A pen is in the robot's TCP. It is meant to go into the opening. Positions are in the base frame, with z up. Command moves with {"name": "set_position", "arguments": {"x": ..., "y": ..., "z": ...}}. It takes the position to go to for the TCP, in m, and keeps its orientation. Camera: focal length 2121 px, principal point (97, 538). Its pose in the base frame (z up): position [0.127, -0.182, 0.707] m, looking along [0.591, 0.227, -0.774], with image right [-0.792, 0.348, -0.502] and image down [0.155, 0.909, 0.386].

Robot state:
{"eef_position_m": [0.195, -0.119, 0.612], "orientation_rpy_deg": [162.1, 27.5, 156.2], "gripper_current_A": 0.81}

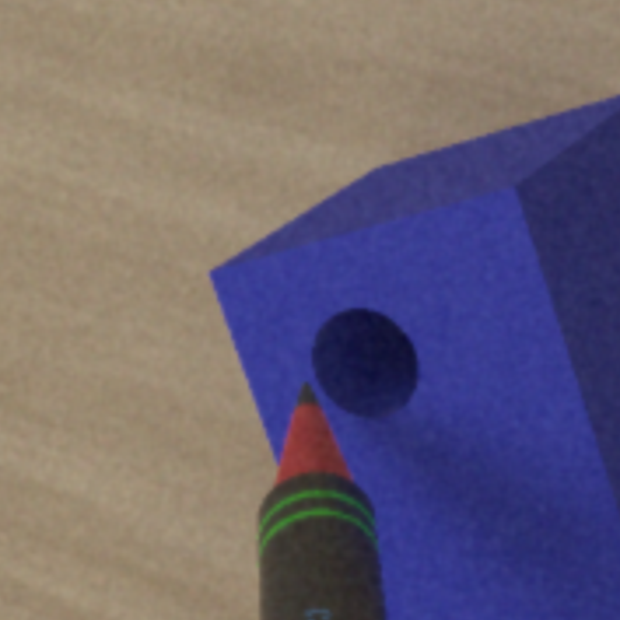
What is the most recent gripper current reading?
0.81 A
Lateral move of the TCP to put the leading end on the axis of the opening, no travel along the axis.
{"name": "set_position", "arguments": {"x": 0.190, "y": -0.119, "z": 0.612}}
